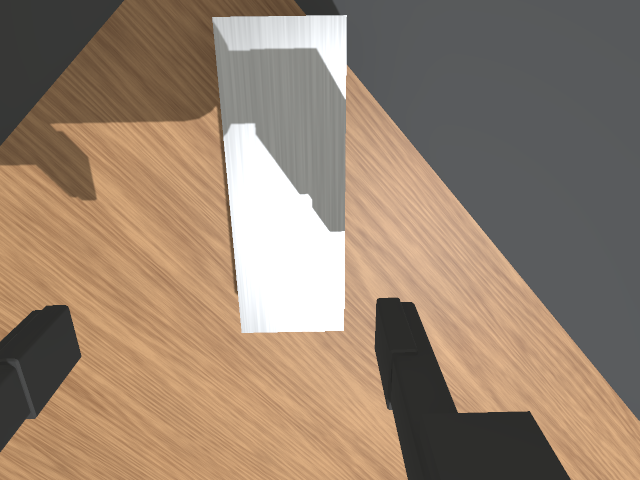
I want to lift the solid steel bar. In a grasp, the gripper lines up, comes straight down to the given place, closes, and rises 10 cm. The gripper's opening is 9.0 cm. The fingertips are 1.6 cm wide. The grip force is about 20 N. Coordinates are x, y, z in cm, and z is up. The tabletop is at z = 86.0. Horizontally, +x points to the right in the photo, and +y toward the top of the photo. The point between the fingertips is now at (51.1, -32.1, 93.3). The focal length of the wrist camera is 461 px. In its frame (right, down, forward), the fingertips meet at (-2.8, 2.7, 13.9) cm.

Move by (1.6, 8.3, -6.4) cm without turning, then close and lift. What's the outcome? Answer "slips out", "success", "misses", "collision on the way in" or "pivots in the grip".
pivots in the grip

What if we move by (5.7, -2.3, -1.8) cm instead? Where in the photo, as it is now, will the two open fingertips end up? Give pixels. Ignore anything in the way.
(274, 355) and (524, 349)

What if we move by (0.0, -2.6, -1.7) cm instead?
(113, 364) and (365, 358)
